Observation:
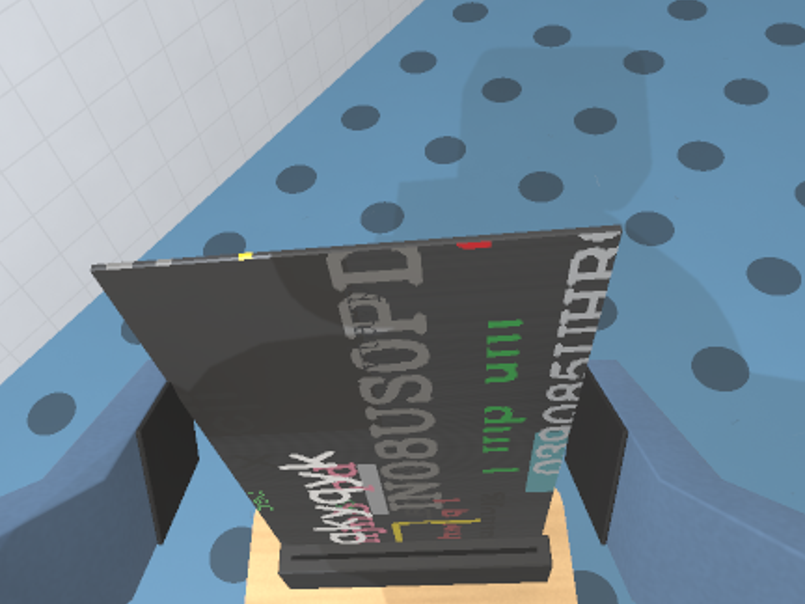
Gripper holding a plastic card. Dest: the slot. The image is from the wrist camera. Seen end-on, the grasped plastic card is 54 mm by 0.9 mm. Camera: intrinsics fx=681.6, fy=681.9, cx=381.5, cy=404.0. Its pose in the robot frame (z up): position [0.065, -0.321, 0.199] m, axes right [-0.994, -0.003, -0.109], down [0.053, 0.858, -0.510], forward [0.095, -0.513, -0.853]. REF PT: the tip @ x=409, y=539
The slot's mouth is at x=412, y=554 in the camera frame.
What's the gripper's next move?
It's lined up and straight, so push it straight in.

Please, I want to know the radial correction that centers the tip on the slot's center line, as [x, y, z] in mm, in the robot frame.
[0.1, -0.1, 0.0]

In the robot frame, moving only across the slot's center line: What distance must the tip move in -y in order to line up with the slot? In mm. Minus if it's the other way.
0.1

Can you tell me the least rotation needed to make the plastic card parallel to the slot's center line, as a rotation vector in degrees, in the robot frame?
[0, 0, 0]

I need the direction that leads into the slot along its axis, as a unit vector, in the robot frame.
[0.00, 0.00, -1.00]
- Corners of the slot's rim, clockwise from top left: x=296, y=555, x=532, y=547, x=532, y=552, x=295, y=560
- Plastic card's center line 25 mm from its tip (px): x=399, y=491
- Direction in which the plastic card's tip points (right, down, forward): [0.11, 0.51, 0.85]
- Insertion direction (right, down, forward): [0.11, 0.51, 0.85]
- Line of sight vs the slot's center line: 19 deg
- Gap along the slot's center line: 9.6 mm
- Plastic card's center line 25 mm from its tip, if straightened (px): x=399, y=491
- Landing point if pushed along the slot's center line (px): x=412, y=554
